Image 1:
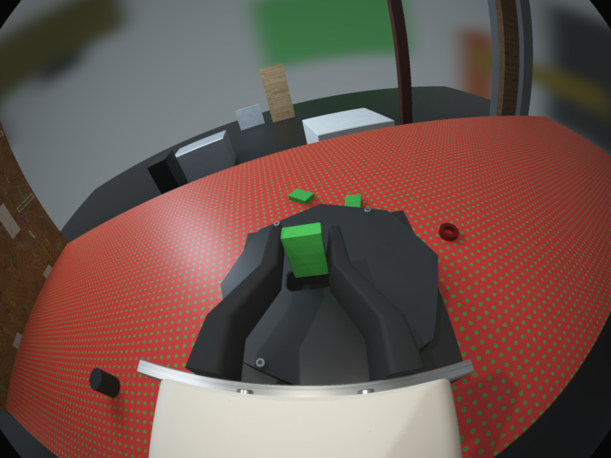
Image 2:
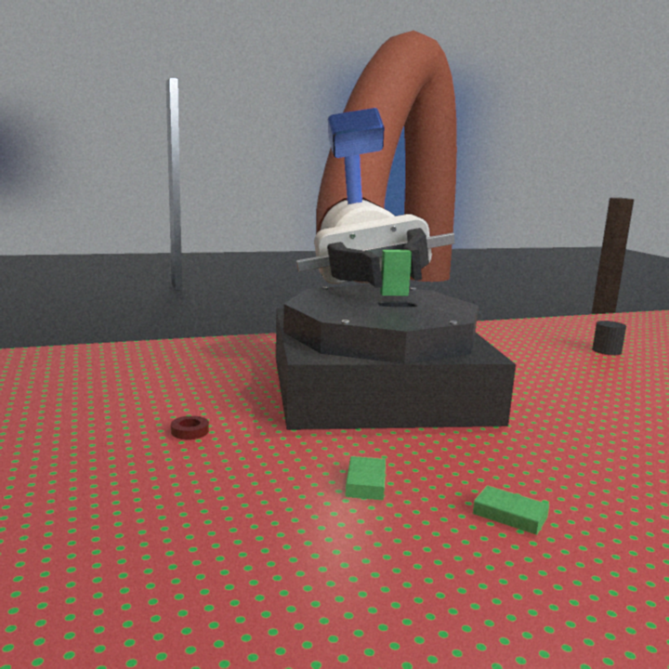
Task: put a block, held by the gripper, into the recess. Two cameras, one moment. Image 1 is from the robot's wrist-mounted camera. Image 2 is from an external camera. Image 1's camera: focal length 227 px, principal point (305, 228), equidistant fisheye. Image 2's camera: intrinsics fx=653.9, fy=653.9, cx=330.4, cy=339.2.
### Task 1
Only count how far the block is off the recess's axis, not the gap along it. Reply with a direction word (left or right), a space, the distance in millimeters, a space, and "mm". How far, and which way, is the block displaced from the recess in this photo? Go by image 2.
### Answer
left 2.8 mm
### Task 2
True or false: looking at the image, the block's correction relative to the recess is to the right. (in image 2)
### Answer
True
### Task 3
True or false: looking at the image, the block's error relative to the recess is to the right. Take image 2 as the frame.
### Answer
False
